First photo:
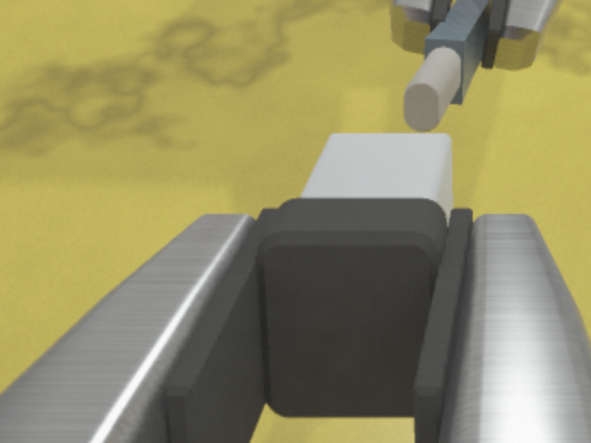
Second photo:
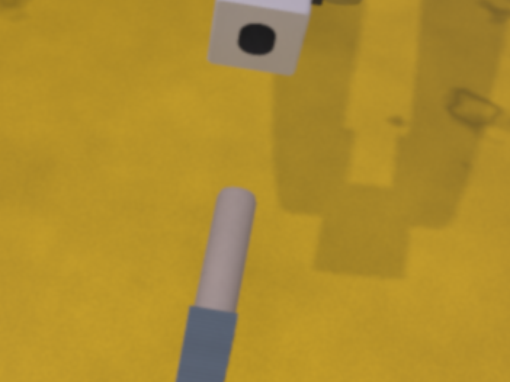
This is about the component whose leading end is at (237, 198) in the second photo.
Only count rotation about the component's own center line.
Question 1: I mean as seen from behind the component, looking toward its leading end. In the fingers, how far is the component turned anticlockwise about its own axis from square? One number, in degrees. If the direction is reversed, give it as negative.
-8

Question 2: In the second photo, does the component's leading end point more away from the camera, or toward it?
away

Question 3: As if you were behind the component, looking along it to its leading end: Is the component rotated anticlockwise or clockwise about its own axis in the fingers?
clockwise
